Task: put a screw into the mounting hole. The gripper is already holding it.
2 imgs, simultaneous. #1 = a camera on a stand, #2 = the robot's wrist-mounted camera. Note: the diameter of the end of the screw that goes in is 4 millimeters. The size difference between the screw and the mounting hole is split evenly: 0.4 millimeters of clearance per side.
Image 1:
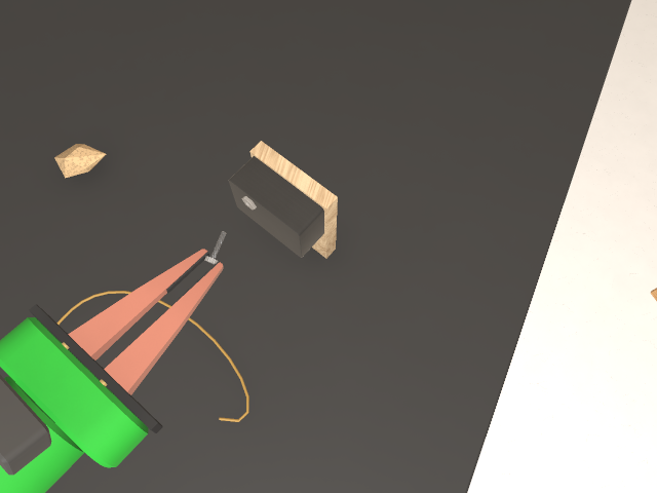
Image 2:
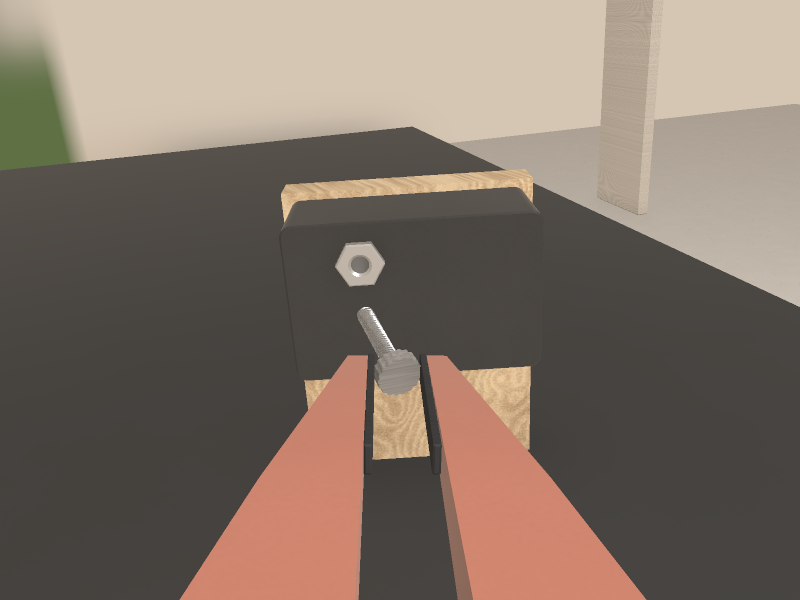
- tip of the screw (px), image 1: (224, 232)
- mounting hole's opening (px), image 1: (248, 204)
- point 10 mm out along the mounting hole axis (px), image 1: (238, 213)
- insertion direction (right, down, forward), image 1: [0.64, -0.70, 0.32]
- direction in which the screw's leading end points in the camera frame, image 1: [0.37, -0.91, 0.19]
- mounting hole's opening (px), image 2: (360, 265)
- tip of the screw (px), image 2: (364, 313)
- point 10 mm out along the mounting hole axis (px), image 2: (358, 279)
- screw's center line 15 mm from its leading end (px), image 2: (385, 351)
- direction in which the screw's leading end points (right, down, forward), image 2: [-0.34, -0.52, 0.78]
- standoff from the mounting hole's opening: 27.3 mm
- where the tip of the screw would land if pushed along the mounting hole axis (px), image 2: (367, 272)
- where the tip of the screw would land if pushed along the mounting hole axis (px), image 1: (250, 206)
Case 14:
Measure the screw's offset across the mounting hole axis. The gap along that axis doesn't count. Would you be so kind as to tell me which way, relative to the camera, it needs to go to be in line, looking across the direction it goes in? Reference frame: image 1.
Toward the camera
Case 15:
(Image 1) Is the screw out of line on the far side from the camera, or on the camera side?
On the far side from the camera, 1.1 mm.
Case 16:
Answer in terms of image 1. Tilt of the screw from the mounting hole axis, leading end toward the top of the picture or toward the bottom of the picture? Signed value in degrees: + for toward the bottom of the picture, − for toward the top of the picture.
-21
